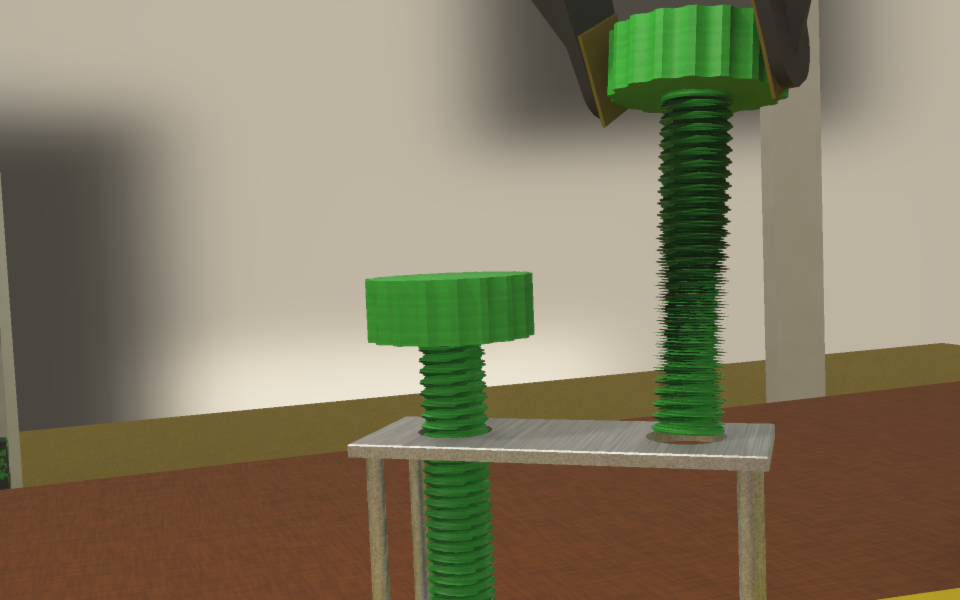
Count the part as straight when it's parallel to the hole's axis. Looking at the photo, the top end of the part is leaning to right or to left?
right
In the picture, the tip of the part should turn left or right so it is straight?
right
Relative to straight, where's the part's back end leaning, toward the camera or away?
It's leaning away from the camera.
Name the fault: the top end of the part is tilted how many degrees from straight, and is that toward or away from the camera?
6 degrees away from the camera
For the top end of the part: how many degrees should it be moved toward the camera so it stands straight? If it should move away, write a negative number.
+6°
